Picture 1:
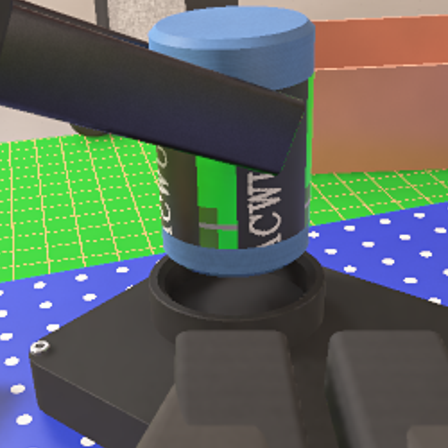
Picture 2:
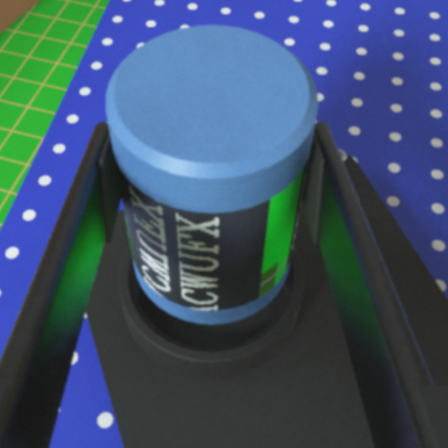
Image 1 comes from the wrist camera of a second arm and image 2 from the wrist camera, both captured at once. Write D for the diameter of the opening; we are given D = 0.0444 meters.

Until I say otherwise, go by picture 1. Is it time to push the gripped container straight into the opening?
Yes. It's lined up and straight, so guide it straight in.
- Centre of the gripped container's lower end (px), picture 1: (235, 245)
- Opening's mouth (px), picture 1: (236, 274)
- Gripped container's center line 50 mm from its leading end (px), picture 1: (232, 77)
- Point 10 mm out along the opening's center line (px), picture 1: (235, 244)
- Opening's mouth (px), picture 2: (211, 272)
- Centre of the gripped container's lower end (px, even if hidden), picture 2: (211, 255)
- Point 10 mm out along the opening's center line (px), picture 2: (211, 254)
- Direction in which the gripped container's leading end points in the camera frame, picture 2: [0.00, 0.62, 0.79]
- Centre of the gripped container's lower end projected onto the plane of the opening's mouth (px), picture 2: (211, 273)
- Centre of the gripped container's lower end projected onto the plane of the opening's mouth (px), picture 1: (236, 274)
